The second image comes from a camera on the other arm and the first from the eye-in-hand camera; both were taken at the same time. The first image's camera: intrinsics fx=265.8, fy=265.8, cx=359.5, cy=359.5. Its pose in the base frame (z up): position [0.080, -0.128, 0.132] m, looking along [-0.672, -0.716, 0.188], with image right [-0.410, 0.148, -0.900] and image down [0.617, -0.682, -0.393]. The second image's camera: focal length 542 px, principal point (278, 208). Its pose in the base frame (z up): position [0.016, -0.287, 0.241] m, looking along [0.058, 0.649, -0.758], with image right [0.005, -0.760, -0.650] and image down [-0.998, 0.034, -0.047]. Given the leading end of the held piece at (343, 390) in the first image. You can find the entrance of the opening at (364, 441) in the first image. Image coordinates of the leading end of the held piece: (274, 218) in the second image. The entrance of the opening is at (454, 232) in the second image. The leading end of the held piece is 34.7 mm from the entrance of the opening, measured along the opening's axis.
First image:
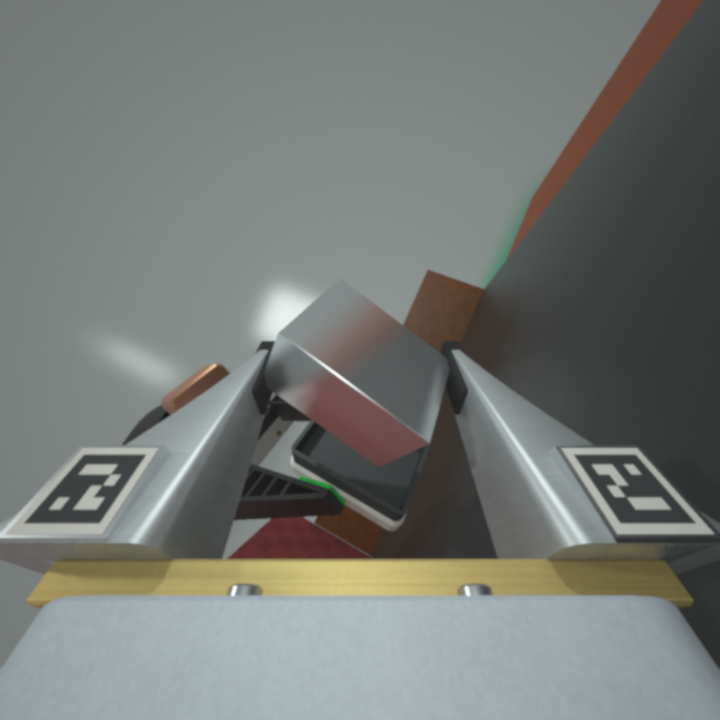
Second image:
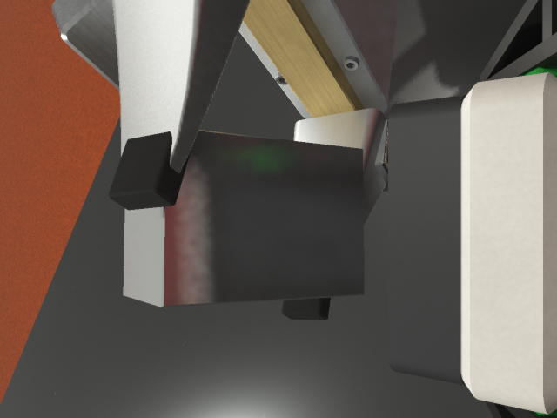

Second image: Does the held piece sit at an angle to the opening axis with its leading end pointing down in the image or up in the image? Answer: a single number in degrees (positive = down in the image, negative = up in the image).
-3
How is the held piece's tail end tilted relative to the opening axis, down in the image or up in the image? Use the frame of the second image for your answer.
down
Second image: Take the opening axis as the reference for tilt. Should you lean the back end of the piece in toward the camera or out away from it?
toward
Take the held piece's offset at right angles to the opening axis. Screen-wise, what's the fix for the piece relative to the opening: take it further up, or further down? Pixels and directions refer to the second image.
Take it further down on the screen.
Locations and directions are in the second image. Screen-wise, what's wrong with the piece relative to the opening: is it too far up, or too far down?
It's too far up on the screen.
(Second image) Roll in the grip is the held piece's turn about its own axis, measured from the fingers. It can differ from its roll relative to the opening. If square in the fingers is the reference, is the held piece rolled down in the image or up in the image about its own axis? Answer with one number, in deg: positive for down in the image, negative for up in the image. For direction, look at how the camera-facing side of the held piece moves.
27
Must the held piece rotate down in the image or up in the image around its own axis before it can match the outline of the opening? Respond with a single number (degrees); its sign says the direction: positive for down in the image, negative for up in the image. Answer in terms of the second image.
3
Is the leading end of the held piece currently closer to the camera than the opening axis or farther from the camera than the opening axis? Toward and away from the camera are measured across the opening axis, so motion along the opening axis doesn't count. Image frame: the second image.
closer
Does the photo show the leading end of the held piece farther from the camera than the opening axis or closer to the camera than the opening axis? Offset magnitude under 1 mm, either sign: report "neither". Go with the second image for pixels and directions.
closer
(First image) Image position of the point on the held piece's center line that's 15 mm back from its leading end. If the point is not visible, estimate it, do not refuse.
(360, 371)
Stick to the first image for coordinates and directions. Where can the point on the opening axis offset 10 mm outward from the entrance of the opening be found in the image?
(367, 431)
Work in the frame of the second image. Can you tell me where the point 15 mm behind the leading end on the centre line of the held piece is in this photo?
(243, 221)
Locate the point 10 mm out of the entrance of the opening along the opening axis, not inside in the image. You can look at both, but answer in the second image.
(406, 230)
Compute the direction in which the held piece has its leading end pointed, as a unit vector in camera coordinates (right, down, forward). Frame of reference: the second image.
[0.51, -0.06, -0.86]
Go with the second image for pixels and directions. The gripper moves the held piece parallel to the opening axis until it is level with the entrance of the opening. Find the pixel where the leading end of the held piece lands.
(429, 220)
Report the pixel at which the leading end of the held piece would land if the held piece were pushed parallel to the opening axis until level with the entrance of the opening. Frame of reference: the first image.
(339, 433)
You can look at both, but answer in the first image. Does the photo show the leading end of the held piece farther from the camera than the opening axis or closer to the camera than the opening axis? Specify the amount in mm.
2.0 mm farther
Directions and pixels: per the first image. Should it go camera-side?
Yes.
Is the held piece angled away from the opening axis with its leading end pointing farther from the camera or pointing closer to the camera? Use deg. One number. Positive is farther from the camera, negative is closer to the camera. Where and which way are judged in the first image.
5
